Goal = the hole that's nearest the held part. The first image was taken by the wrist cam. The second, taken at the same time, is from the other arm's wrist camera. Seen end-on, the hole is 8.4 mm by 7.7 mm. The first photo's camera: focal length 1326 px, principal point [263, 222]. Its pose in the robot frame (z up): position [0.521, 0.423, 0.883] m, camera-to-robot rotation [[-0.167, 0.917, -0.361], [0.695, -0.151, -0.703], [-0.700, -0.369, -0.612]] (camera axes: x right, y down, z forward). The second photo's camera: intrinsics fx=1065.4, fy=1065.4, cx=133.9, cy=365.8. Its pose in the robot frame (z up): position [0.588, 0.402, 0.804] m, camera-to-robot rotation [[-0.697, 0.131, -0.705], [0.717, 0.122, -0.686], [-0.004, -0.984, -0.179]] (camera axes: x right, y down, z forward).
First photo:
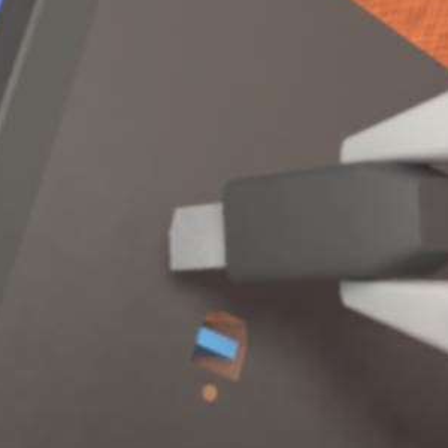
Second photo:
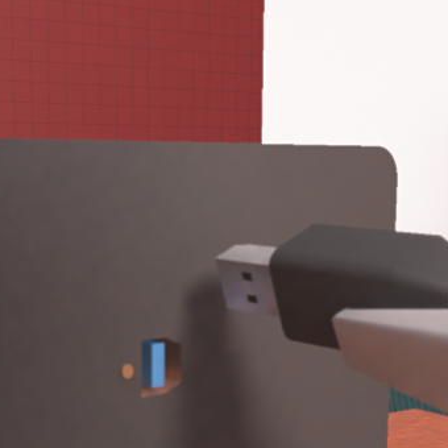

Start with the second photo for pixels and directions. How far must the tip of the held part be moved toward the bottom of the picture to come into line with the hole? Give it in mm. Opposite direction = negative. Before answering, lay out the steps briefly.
Leading end at [236, 272], hole at [161, 366]
Gap along the axis ≈ 6.3 mm
Pushed straight in, it lands at [207, 269]
Its miss has a component of 102.5 px toward the top of the picture
Scale that way ≈ 6.73 px/mm
Offset = 102.5 / 6.73 = 15.2 mm
=> 15.2

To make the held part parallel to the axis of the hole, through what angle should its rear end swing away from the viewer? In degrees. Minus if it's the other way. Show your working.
If it were straight, the held part would be seen about 44° from end-on
It's seen about 48° from end-on
Its rear end leans 48 - 44 = 4° away from the viewer, so its leading end points toward the viewer
=> -4

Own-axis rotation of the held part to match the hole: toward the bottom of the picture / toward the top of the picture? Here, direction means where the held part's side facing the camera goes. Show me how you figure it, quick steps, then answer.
Across its leading end, its midline runs from [230, 247] to [242, 296]
Matched to the hole, that would run from [237, 244] to [235, 299]
So it's rolled about 22° toward the bottom of the picture
=> Up

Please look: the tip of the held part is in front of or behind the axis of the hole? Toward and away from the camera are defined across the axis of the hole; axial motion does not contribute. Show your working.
The second photo: leading end at [236, 272], hole at [161, 366]
The first photo: leading end at [193, 239], hole at [222, 343]
Let g be the gap along the axis, d the offset away from the second photo's camera, and s the offset downward in the second photo
s ≈ -15.2 mm
In the second photo it looks 7.8 mm out along the axis: 0.66 g + 0.75 d + 0.06 s = 7.8
In the first photo it looks -12.3 mm across the axis (down is positive): -0.89 d + 0.46 s = -12.3
Solving: g = 6.4 mm, d = 6.0 mm
=> Behind

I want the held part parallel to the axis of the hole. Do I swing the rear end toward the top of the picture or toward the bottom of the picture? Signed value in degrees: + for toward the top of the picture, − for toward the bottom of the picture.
2

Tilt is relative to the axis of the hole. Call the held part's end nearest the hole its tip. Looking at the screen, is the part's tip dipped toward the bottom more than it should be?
No
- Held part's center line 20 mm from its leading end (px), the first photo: [315, 227]
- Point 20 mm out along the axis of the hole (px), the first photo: [331, 349]
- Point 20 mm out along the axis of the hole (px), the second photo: [258, 386]
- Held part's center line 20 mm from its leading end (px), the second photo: [348, 288]
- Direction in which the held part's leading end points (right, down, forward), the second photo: [-0.67, -0.17, 0.72]
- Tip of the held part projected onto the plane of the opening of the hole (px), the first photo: [161, 240]

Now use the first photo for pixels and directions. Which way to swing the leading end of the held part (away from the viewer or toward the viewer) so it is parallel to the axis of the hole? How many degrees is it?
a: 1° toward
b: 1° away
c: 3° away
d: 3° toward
c

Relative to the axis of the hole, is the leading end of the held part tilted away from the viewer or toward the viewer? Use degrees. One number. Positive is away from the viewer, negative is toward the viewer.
-3
